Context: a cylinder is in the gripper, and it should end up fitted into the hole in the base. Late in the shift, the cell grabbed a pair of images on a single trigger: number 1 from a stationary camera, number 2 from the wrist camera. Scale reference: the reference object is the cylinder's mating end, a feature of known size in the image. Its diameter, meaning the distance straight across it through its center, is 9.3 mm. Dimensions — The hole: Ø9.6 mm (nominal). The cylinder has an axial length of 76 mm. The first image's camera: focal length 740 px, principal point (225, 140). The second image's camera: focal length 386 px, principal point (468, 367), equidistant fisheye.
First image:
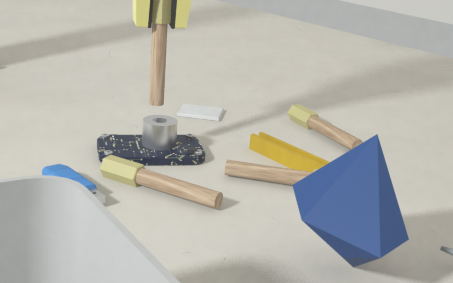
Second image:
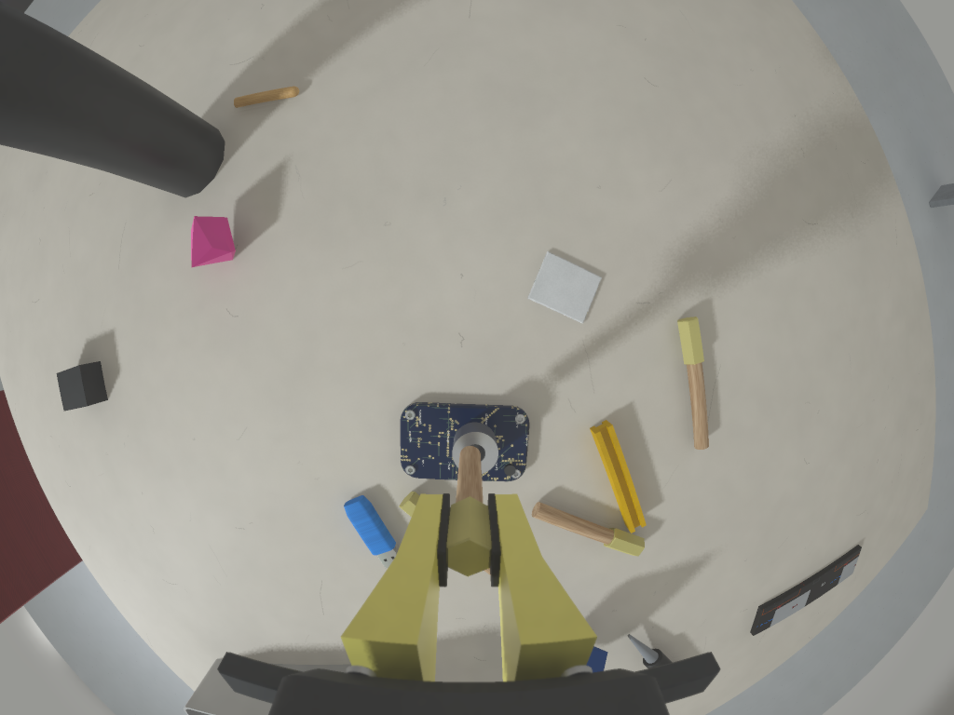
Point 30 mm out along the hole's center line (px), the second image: (476, 480)
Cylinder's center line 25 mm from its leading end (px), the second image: (469, 479)
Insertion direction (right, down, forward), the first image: [-0.08, 0.94, 0.34]

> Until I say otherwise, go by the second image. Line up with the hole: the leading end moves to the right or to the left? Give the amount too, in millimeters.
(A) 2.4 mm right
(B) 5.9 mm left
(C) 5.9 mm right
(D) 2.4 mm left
A

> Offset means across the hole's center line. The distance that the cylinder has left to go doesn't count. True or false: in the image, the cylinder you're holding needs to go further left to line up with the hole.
False
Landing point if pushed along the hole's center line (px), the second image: (470, 447)

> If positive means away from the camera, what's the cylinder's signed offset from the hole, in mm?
-3.1 mm

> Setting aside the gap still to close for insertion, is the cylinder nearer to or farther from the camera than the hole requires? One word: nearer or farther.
nearer
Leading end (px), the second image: (470, 455)
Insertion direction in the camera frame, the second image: [0.00, -0.14, 0.99]
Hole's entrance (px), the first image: (160, 120)
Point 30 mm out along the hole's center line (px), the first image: (162, 74)

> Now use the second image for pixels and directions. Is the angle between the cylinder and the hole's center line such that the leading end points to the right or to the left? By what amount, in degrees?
Right, 0.5°

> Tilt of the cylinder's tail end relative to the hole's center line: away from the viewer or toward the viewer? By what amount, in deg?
Away, 0.5°
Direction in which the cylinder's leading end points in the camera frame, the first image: [-0.07, 0.93, 0.35]
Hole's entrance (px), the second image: (475, 453)
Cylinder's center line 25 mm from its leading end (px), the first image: (158, 65)
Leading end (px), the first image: (156, 103)
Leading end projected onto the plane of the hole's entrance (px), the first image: (155, 118)
